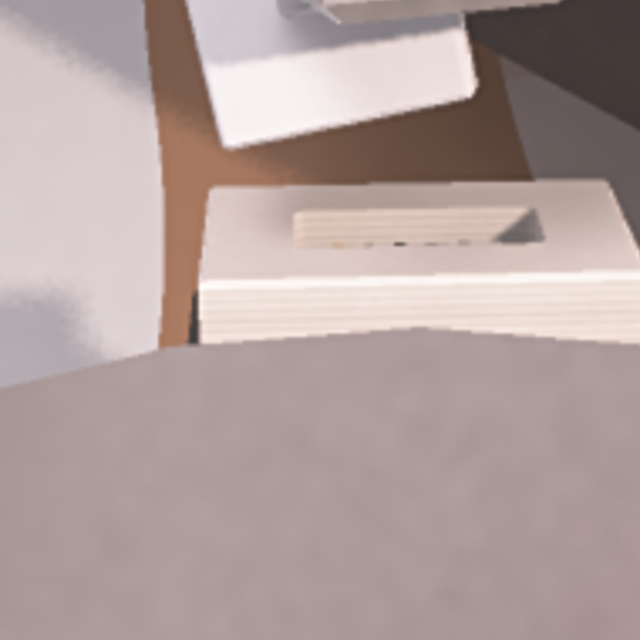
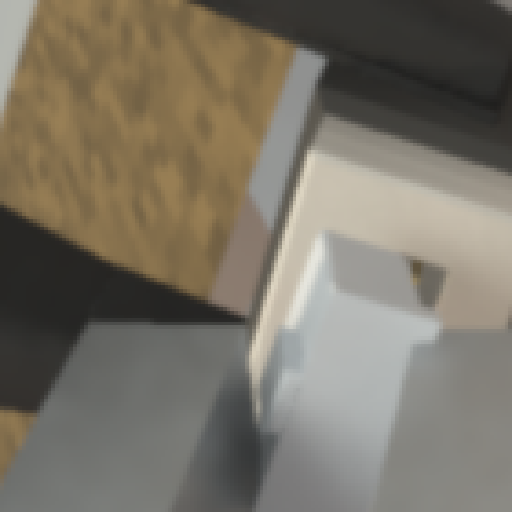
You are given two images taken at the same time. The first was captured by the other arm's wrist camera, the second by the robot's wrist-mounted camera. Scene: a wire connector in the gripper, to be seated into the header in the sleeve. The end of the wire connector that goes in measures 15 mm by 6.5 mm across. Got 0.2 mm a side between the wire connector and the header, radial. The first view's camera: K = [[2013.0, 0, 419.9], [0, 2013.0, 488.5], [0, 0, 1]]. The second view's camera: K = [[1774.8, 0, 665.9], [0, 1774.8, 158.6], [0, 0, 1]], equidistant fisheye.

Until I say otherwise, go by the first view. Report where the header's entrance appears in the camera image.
(417, 226)
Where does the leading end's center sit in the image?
(352, 118)
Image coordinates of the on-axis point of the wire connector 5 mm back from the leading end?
(332, 33)
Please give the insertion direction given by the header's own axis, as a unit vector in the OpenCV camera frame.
[0.00, 0.89, 0.45]
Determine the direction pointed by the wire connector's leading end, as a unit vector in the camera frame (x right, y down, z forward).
[0.22, 0.94, 0.28]
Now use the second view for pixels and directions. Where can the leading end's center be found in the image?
(328, 337)
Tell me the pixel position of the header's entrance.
(379, 341)
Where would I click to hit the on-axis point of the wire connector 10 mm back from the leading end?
(338, 395)
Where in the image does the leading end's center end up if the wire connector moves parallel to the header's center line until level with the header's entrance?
(346, 282)
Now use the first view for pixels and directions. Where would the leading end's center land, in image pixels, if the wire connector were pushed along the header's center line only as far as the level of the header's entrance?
(354, 248)
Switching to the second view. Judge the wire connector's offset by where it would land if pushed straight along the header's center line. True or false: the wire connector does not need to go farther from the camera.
False
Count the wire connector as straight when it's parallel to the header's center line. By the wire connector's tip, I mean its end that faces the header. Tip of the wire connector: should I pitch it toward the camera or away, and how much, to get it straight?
Toward, 12°
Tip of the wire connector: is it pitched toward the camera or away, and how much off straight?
Away, 12°
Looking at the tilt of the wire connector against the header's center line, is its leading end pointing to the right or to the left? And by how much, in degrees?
11 deg left
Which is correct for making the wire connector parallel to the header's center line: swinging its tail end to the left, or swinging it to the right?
left
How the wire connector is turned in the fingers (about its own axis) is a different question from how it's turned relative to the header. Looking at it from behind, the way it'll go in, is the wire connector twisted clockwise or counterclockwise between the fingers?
clockwise
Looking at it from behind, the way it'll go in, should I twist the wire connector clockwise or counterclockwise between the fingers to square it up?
counterclockwise
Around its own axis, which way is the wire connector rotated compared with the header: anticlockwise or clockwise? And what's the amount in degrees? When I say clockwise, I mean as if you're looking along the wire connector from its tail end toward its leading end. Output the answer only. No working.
4 deg clockwise
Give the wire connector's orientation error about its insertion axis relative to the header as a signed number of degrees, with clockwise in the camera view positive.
4°
